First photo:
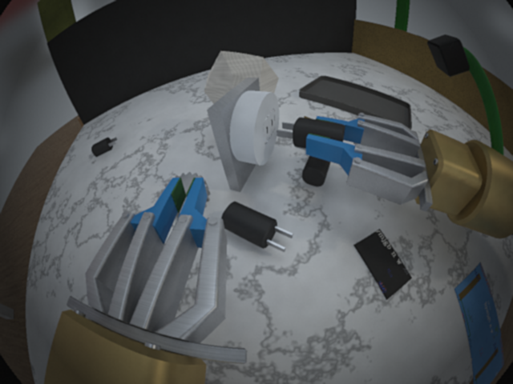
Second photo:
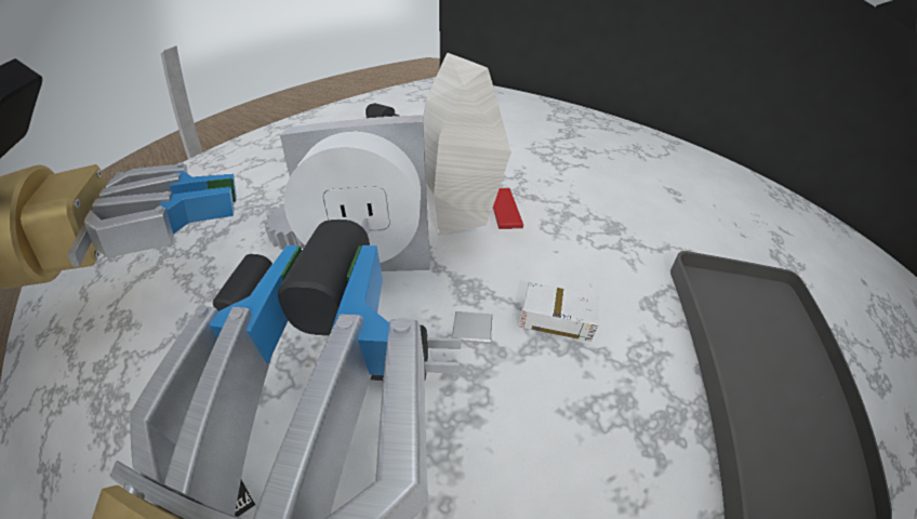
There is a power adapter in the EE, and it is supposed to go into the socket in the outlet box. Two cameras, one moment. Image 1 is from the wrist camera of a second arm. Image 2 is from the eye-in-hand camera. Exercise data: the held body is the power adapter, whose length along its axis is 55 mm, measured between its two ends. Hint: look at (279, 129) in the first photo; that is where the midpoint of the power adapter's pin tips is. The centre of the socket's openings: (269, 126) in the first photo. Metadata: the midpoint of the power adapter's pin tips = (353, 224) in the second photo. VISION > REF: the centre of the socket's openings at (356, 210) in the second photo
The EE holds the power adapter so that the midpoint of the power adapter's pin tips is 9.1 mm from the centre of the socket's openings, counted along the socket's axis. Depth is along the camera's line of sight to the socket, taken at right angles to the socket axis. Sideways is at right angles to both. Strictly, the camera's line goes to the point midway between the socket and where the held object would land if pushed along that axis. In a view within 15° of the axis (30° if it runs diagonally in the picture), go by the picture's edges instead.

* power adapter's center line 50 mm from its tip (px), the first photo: (337, 139)
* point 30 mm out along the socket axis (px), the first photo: (303, 131)
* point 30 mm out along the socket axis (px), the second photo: (343, 251)
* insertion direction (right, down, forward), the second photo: [-0.06, -0.64, 0.76]
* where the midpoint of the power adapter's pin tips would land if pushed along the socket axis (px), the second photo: (357, 213)
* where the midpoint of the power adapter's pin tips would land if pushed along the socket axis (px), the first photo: (269, 127)

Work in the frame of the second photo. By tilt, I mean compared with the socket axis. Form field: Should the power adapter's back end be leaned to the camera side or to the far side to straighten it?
The back end should be leaned 1.8° to the far side.

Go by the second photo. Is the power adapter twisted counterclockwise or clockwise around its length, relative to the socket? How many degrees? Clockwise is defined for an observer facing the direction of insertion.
counterclockwise, 0.3 deg

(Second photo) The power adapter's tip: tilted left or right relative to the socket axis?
right

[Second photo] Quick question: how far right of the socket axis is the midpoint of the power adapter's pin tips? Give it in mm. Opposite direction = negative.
0.7

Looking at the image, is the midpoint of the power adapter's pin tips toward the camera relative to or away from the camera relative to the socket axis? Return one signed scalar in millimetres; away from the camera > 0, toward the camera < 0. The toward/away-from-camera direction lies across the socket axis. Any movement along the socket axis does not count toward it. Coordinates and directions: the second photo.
1.4
